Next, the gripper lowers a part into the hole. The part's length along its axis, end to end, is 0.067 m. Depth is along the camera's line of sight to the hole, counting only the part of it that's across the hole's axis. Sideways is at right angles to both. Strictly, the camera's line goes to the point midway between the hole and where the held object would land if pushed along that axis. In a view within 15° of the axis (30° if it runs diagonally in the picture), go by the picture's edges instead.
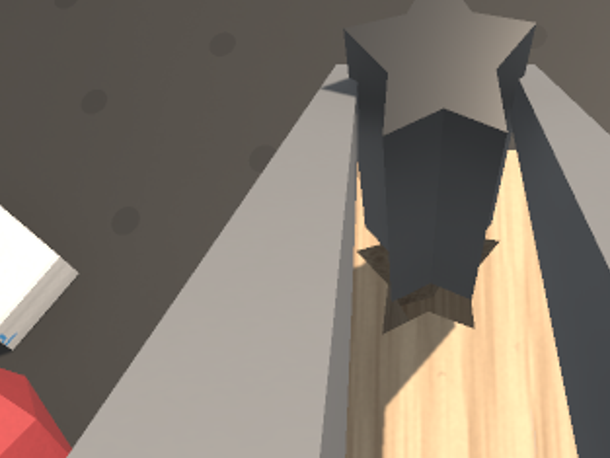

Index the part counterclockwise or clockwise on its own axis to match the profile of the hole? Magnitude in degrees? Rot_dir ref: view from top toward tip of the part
1° clockwise

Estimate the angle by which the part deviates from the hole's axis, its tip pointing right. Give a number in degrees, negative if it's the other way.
-7

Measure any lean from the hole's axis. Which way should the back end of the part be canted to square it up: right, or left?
It should be canted left.

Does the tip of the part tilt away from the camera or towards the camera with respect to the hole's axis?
Away

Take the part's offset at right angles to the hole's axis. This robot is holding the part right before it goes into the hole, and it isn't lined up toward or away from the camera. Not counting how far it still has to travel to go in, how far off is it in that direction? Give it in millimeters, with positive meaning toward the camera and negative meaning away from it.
+0.7 mm

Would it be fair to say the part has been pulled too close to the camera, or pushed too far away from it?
pulled
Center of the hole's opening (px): (427, 269)
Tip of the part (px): (429, 245)
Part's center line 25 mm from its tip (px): (432, 192)
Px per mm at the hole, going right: 7.0
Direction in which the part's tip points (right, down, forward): [0.01, 0.48, 0.88]
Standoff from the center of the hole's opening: 0.86 cm
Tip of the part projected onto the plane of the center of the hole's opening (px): (440, 268)
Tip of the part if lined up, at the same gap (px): (416, 246)
